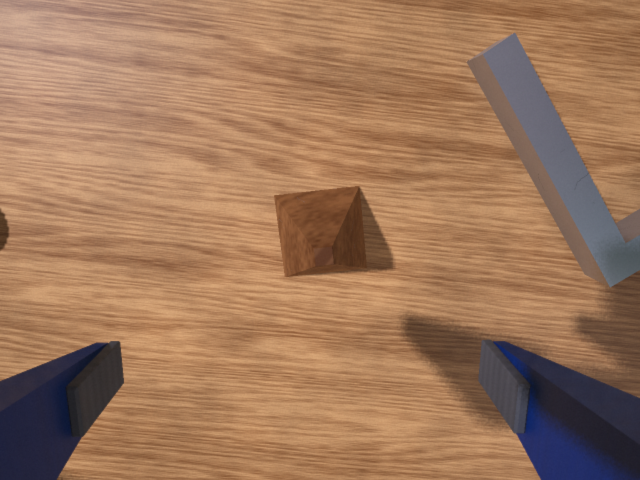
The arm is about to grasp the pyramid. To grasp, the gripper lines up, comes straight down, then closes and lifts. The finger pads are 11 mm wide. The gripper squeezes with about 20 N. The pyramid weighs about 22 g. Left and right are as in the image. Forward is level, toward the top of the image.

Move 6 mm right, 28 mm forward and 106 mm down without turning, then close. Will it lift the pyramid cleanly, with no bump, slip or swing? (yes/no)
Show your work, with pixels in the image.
Open fingertips: (227, 188) and (412, 188)
Their height above the table: 30 mm
Way in: clear.
Between the pads: nothing. They close 9 mm to the side of it.
Answer: no

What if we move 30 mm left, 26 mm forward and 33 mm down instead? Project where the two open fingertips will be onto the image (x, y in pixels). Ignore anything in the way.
(52, 223) and (340, 223)

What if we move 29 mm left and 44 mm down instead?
(86, 296) and (342, 296)

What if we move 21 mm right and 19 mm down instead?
(228, 326) and (529, 325)

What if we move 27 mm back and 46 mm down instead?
(184, 369) and (425, 368)
